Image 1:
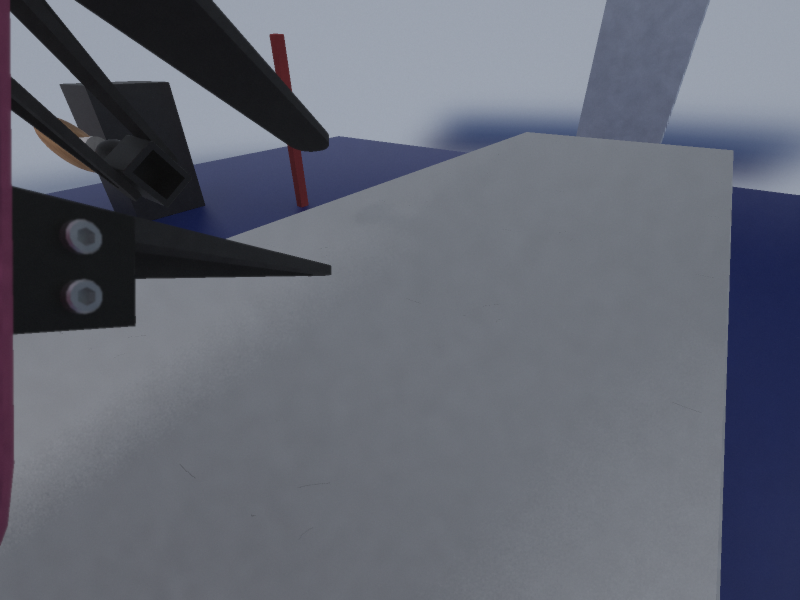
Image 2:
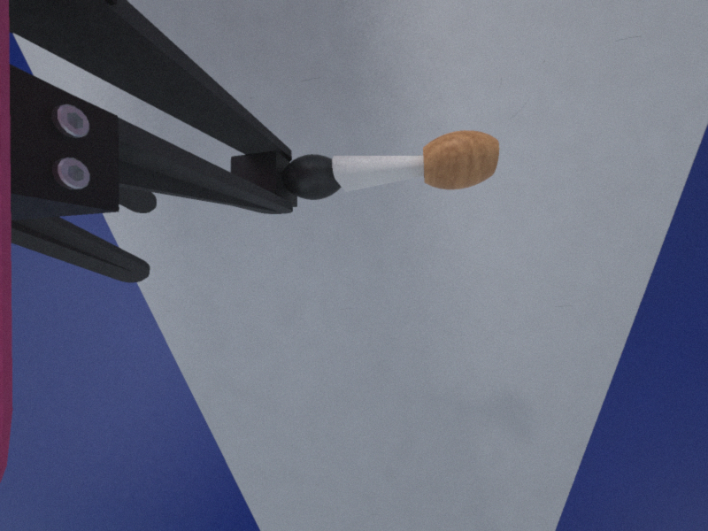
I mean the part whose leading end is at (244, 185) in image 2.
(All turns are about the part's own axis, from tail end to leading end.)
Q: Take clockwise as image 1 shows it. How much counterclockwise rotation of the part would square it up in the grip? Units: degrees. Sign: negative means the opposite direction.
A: -4.6

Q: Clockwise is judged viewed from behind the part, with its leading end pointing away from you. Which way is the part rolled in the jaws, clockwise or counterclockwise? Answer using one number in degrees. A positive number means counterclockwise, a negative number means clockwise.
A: -4.6

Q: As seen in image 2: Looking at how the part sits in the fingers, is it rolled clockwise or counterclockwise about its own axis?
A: clockwise

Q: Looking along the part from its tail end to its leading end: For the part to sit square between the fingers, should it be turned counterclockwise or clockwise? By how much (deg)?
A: 4.6° counterclockwise

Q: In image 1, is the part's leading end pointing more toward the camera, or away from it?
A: toward

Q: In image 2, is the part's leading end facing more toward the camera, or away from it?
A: away
